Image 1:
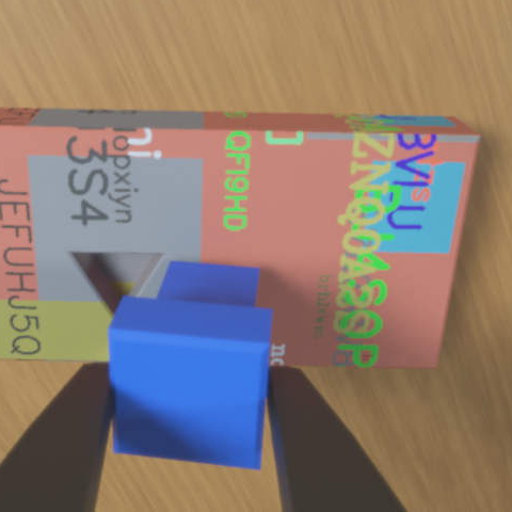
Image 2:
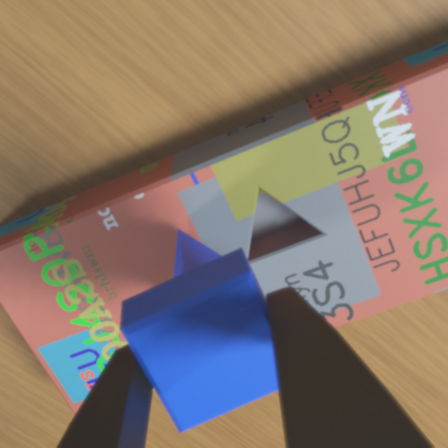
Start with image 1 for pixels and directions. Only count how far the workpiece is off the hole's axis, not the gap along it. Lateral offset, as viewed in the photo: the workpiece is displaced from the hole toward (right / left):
Right
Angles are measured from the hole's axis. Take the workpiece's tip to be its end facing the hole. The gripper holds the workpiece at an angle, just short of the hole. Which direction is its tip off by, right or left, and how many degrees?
Right, 7.5 degrees
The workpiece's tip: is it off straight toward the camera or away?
Toward, by 2.3°.
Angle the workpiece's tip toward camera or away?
away
